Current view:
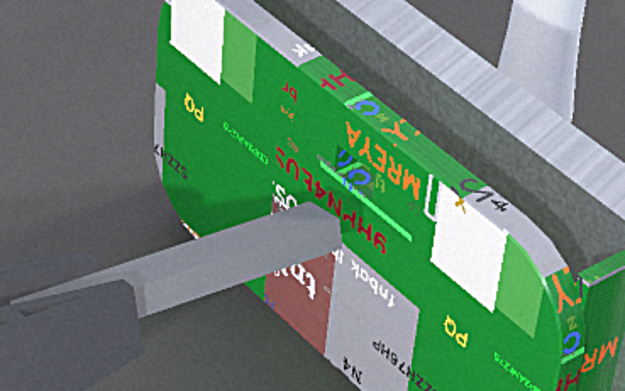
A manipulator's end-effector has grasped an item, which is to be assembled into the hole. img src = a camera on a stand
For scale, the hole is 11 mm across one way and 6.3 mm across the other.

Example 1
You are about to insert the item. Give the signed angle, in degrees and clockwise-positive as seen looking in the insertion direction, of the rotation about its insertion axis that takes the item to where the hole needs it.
+20°
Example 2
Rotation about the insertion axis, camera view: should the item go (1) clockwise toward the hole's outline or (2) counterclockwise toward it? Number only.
1
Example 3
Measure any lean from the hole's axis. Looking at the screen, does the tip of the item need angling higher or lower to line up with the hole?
Higher
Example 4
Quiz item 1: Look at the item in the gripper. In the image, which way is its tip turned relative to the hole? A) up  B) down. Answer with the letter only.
B
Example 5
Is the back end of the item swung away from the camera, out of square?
Yes
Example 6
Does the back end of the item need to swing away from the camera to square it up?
No
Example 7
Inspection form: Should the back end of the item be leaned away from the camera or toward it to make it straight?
The back end should be leaned 6° toward the camera.
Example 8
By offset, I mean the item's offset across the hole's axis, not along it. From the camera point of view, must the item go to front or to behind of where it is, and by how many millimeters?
To behind, 6 mm
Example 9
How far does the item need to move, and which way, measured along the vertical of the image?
6 mm toward the top
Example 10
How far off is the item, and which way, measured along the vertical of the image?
6 mm toward the bottom
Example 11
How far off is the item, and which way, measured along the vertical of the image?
6 mm toward the bottom
